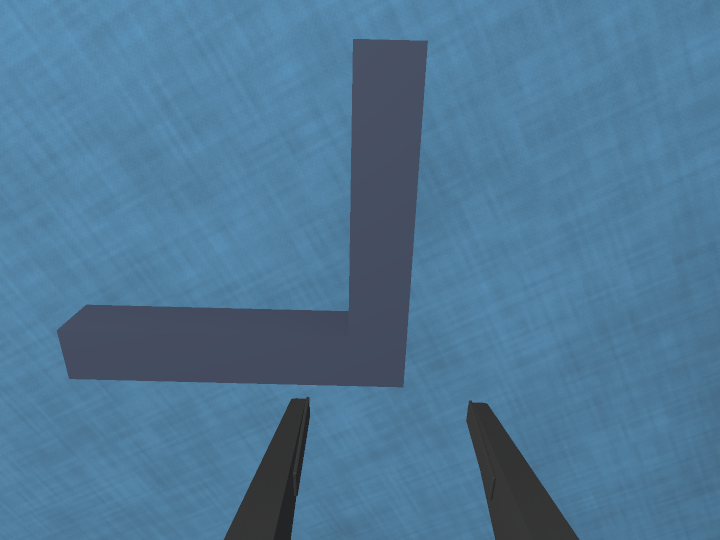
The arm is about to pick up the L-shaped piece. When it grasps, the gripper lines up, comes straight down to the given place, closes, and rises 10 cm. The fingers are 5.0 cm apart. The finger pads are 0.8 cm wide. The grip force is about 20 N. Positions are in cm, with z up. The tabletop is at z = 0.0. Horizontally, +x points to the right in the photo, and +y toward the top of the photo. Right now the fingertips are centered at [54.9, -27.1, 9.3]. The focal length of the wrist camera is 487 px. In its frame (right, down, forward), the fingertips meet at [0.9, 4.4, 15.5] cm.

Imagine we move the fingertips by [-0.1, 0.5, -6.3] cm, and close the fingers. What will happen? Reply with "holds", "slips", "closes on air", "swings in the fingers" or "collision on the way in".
closes on air
